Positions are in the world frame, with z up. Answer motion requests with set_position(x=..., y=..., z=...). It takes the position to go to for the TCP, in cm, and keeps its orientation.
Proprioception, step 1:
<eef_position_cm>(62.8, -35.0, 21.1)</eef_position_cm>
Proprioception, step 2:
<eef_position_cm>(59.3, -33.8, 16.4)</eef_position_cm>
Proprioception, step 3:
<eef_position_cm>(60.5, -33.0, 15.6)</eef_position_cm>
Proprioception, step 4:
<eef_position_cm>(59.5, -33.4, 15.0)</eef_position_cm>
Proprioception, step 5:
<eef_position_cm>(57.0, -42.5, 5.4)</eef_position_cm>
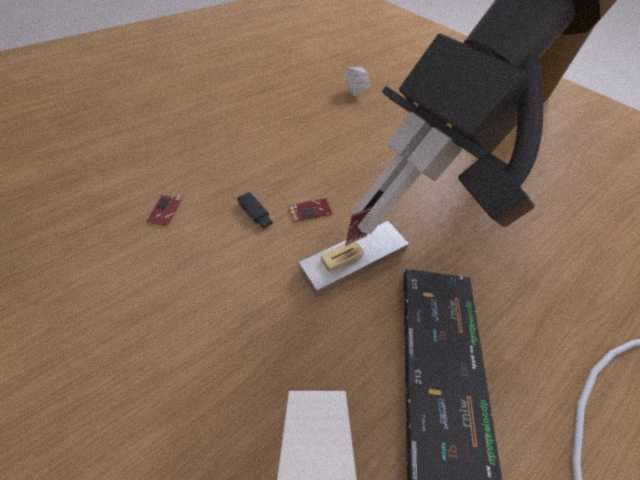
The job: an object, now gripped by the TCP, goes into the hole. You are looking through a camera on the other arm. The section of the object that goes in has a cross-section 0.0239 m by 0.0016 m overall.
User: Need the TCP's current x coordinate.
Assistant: 57.0

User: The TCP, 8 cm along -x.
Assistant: set_position(x=49.0, y=-42.5, z=5.4)

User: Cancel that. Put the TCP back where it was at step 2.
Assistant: set_position(x=59.3, y=-33.8, z=16.4)
